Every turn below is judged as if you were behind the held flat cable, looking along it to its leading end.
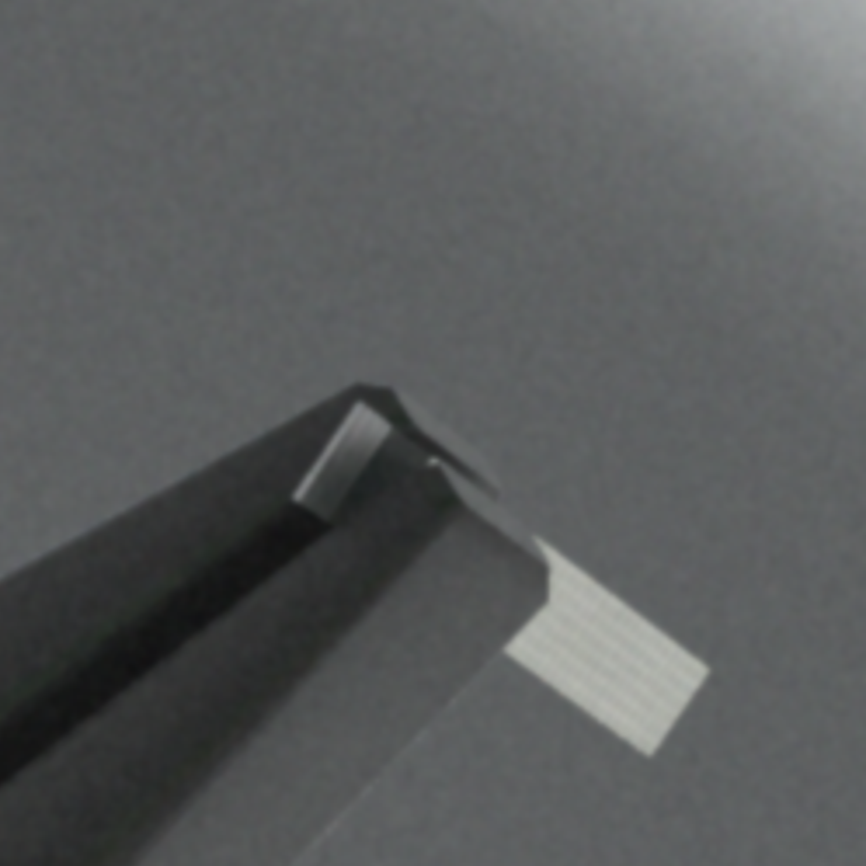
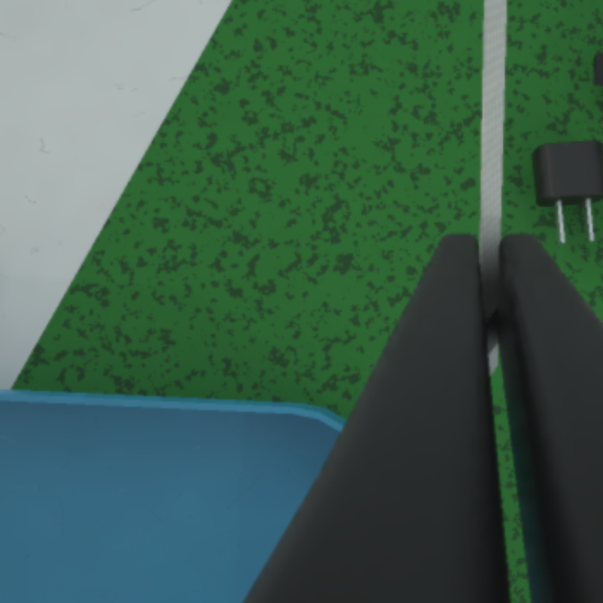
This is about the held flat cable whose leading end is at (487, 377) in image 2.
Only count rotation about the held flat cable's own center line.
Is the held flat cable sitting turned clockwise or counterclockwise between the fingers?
clockwise
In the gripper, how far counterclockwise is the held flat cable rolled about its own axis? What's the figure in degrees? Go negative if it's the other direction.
-22
